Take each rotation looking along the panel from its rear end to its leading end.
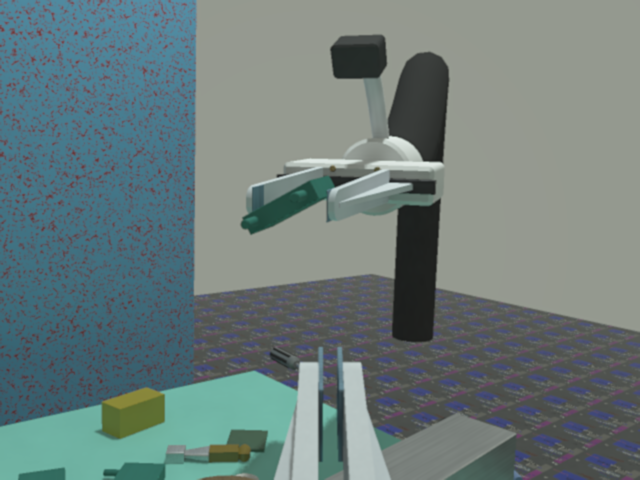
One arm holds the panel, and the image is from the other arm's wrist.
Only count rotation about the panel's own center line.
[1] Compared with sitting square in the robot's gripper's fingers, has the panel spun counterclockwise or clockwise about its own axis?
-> clockwise
